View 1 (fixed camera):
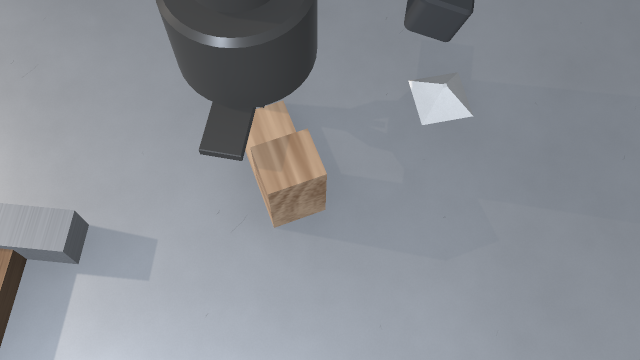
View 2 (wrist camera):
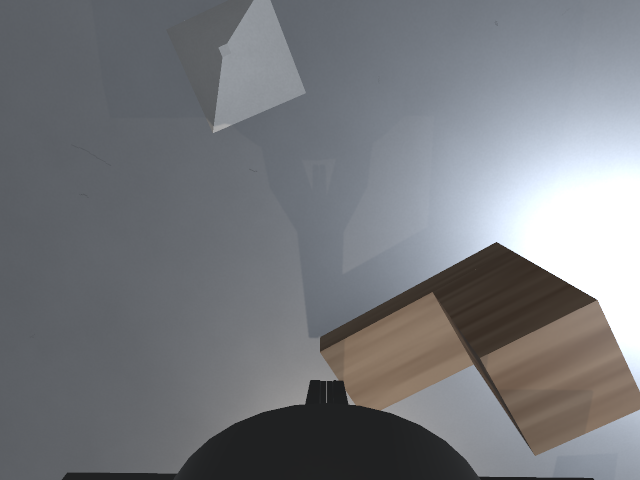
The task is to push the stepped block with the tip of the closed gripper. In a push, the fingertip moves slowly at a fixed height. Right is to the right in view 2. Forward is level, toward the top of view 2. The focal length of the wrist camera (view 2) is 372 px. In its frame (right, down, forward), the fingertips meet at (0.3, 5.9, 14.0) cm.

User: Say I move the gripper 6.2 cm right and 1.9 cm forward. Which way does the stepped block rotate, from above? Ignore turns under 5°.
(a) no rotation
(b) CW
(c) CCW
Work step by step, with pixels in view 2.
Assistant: The push goes from (326, 396) to (499, 353).
In view 2, it goes mostly right.
The center of mass is at (478, 336). Projected to the push's height, it's at (469, 324).
The push's line passes below the center of mass.
Pushing right, below the center of mass, turns it counterclockwise.
Answer: c
